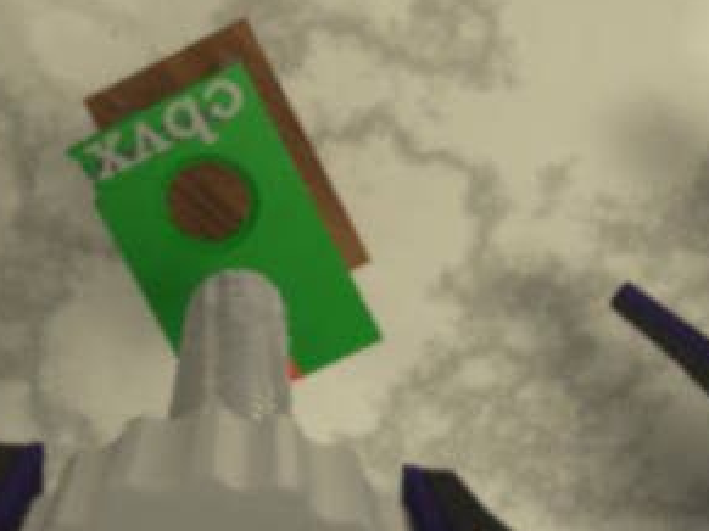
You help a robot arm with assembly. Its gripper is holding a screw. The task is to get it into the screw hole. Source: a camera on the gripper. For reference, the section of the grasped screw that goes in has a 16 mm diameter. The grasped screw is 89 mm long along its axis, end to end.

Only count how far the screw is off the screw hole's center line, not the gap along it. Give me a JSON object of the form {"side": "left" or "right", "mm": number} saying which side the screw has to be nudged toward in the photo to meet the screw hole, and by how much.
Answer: {"side": "left", "mm": 6.0}
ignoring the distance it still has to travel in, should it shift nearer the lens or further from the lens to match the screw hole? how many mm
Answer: nearer the lens, 7.2 mm
